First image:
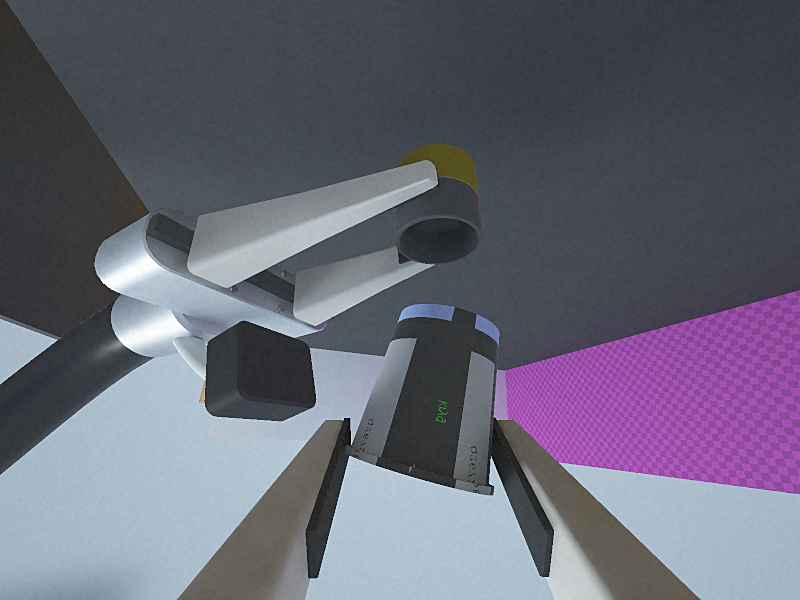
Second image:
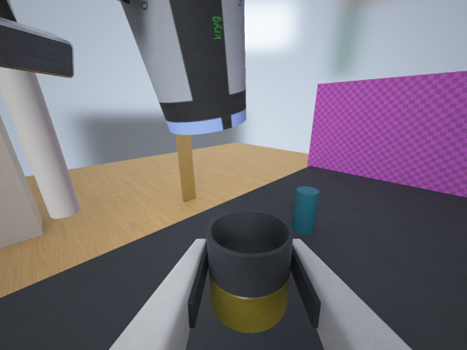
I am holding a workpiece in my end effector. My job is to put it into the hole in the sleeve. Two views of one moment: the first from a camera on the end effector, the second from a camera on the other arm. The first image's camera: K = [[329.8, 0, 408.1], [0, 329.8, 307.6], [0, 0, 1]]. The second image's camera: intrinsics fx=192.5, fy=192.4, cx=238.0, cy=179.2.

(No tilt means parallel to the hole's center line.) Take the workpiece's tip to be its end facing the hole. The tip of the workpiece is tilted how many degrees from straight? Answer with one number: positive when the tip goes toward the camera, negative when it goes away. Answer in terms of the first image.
-2°

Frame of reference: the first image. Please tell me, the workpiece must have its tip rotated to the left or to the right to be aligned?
To the left.

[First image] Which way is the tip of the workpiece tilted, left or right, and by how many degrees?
Right, 14 degrees

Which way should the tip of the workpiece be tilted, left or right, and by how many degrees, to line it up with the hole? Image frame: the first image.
Left, 14 degrees

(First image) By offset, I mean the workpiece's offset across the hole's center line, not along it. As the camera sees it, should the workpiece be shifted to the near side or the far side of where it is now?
the far side

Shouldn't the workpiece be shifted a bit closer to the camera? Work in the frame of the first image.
No

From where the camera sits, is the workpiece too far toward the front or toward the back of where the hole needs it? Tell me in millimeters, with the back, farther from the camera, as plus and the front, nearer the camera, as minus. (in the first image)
-20.7 mm

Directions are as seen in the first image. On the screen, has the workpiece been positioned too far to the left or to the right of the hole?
It has been positioned too far to the right.

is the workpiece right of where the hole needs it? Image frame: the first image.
yes
